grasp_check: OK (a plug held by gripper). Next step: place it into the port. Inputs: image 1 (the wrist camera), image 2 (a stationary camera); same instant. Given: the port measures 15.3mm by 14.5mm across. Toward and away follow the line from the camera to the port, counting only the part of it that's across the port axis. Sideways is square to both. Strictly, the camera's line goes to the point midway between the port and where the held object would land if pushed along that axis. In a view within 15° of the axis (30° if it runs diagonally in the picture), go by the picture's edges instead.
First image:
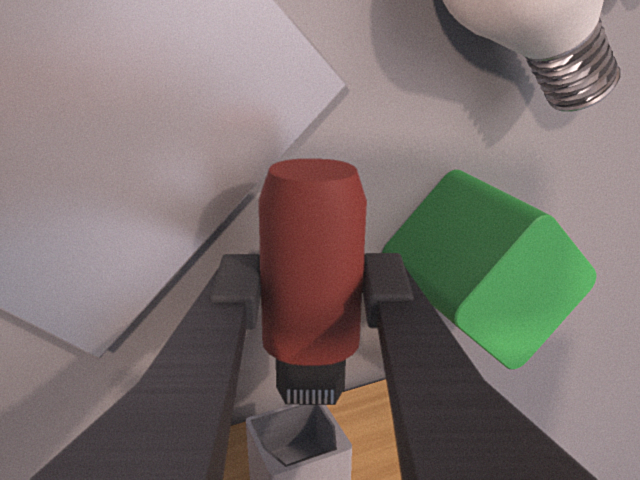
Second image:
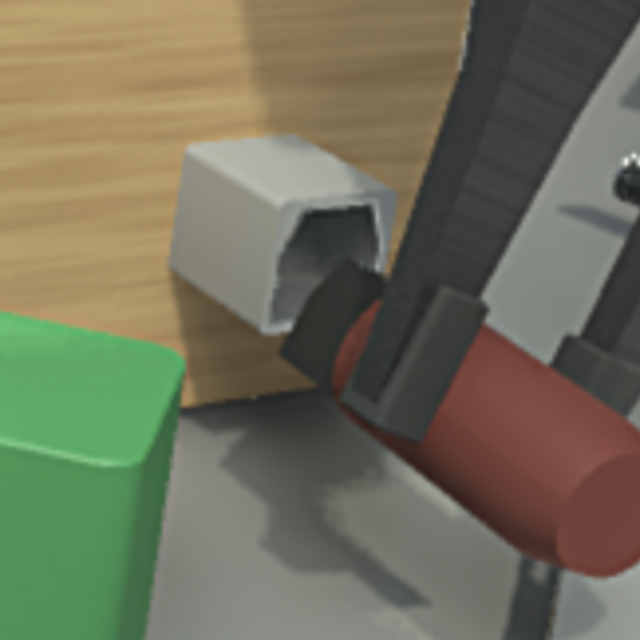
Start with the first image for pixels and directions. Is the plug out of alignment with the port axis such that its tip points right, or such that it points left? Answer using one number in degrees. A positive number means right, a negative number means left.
-1
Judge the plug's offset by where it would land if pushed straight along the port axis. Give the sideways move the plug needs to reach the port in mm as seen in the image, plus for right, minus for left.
-2.9 mm
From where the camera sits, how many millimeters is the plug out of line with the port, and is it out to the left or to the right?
2.9 mm, to the right
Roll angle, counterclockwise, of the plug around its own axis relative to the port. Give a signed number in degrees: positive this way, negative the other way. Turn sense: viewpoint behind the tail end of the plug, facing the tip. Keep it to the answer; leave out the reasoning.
-23
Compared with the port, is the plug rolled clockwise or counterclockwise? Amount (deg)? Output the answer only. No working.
Clockwise, 23°
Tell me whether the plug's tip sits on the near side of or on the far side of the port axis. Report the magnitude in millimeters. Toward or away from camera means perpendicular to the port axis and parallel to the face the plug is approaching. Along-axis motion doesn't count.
Far side, 4.5 mm
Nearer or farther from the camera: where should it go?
nearer
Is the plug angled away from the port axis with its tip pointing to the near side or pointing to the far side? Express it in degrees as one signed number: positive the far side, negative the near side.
-3
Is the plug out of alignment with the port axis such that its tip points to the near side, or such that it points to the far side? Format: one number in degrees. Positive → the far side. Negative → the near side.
-3
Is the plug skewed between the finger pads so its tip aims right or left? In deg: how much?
Left, 1°
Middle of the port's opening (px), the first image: (297, 432)
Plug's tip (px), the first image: (310, 384)
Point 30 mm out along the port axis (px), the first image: (295, 316)
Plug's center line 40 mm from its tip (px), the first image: (312, 210)
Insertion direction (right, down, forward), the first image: [0.00, 0.90, 0.44]
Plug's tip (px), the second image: (345, 318)
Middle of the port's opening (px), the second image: (329, 261)
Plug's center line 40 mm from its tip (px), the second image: (565, 479)
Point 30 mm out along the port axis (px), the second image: (492, 361)
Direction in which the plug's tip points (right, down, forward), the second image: [-0.45, -0.35, 0.82]
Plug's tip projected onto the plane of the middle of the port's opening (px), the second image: (297, 288)
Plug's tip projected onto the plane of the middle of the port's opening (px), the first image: (310, 417)
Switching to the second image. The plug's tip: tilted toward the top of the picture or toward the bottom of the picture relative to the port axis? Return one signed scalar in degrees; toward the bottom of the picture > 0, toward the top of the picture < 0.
-3
